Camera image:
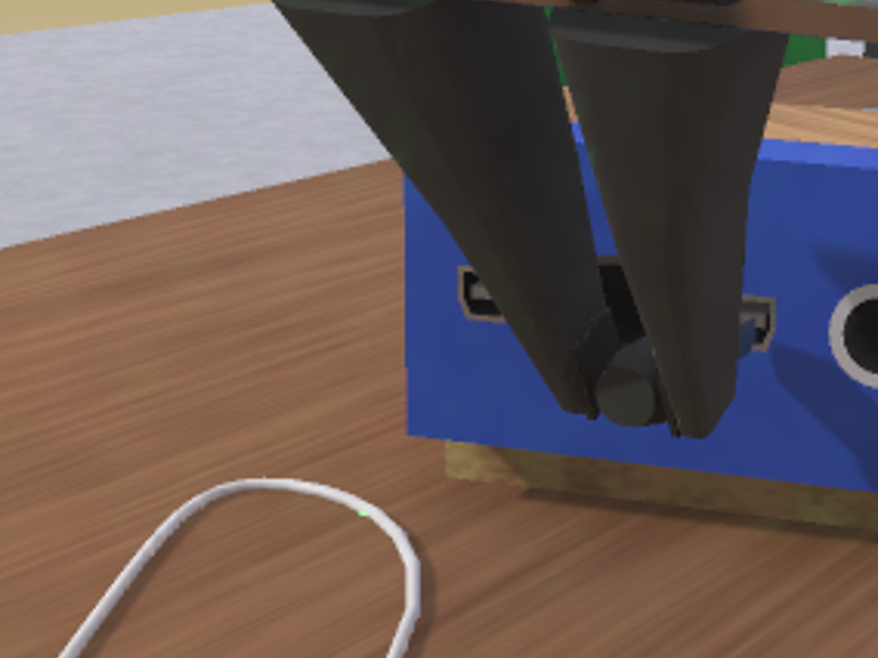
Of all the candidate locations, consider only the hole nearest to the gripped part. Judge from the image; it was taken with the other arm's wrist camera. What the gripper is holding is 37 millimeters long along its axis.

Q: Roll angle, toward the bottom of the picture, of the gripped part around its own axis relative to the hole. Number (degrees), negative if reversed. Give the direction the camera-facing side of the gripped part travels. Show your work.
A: Across its tip, its midline runs from (735, 351) to (736, 311)
Matched to the hole, that would run from (735, 351) to (736, 311)
So it's rolled about 0°
Answer: 0

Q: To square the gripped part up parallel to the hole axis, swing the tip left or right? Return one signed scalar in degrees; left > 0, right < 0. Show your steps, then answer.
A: Tip at (736, 331)
30 mm back along its center line: (647, 383)
If it were straight, that would be at (679, 389)
The difference has a component of 33.2 px left
At about 5.97 px/mm, that's 33.2 / 5.97 = 5.6 mm
Its tail end leans asin(5.6 / 30) = 11° that way, so its tip points right
Answer: 11

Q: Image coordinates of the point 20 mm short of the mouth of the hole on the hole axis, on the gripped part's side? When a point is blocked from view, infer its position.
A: (711, 358)

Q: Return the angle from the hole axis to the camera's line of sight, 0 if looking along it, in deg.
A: 25 degrees

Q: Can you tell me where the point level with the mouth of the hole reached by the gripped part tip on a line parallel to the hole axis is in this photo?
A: (745, 322)
